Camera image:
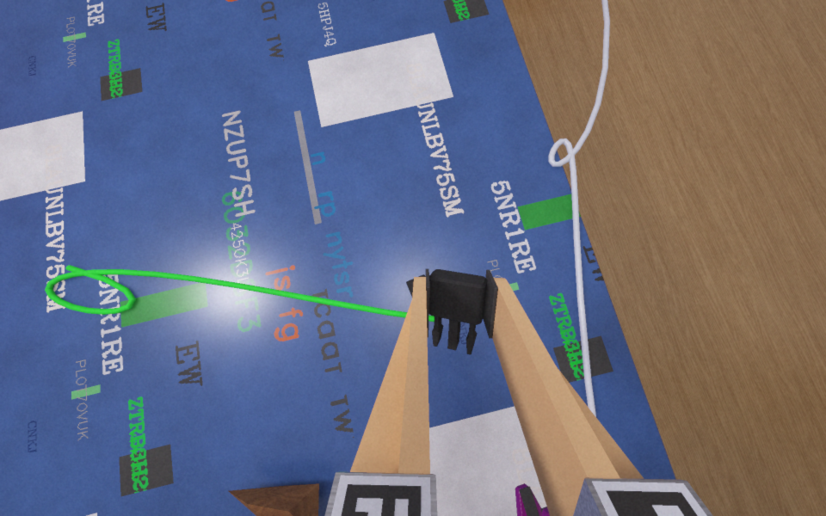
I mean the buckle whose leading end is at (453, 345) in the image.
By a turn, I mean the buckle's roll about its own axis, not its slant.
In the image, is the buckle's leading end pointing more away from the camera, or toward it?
Away

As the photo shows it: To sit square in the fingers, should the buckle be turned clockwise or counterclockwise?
Counterclockwise

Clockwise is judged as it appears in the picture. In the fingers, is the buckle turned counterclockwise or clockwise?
Clockwise
